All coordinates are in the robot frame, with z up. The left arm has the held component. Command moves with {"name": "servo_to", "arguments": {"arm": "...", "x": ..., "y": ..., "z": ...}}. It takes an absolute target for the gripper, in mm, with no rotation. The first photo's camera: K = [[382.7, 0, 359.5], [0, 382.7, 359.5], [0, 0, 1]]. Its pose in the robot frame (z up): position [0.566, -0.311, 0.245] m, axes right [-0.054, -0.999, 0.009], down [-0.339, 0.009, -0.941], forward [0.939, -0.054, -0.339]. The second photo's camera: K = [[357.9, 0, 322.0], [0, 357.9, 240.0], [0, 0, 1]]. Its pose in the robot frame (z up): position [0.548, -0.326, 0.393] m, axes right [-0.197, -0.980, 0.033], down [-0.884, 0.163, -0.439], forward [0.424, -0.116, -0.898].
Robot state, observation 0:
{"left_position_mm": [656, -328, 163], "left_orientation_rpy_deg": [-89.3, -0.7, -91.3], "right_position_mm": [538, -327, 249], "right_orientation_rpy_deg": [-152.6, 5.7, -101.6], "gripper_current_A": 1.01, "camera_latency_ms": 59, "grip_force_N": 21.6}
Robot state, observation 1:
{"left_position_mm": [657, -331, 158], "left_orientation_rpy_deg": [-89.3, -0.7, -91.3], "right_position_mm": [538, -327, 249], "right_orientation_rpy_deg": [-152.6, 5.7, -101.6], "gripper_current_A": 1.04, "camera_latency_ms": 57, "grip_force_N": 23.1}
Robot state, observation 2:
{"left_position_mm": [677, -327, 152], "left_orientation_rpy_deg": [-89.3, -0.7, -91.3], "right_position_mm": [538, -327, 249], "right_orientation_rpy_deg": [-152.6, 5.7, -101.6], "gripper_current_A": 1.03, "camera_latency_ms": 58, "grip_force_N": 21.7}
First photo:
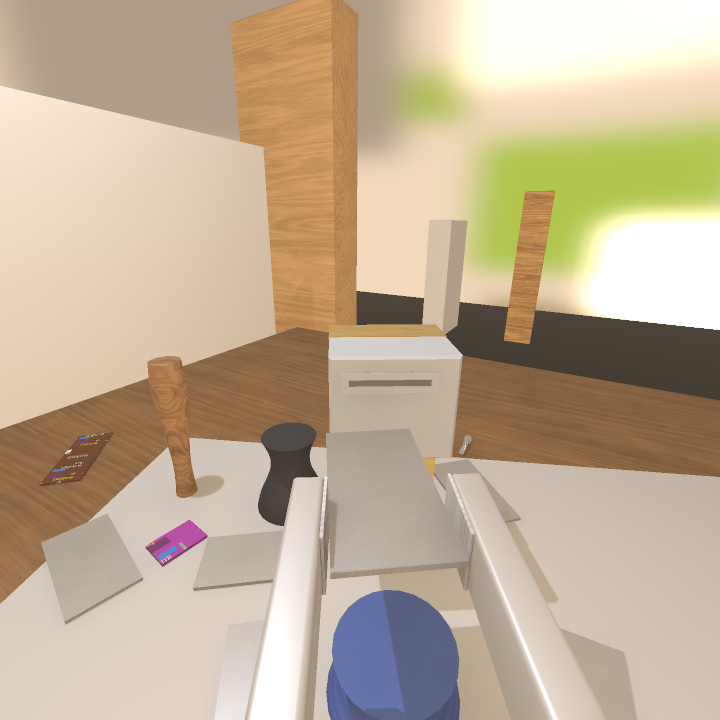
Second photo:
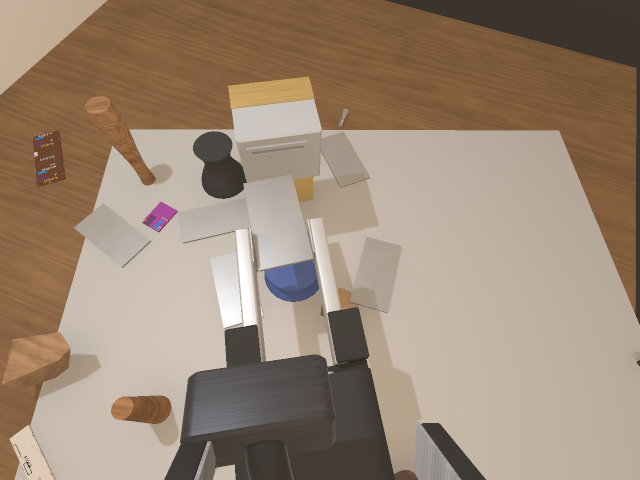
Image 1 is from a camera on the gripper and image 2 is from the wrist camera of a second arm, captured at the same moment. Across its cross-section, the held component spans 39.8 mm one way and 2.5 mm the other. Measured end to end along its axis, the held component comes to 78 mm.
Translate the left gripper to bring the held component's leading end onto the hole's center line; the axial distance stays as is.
{"name": "servo_to", "arguments": {"arm": "left", "x": 677, "y": -339, "z": 173}}

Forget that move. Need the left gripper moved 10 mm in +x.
{"name": "servo_to", "arguments": {"arm": "left", "x": 687, "y": -327, "z": 152}}
